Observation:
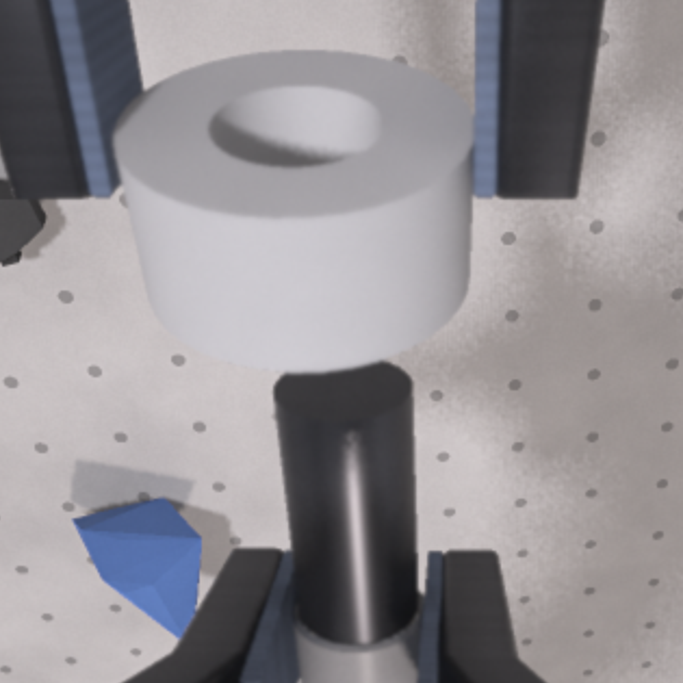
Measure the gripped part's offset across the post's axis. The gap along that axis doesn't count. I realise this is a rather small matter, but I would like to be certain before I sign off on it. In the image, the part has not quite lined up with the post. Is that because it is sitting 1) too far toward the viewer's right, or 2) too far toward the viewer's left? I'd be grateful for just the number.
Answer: 2
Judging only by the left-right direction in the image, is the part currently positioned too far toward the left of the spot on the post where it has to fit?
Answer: Yes
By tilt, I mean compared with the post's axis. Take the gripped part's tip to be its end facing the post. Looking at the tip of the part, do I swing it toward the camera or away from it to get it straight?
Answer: Toward
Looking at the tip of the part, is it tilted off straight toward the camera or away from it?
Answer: Away
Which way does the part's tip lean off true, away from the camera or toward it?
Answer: Away
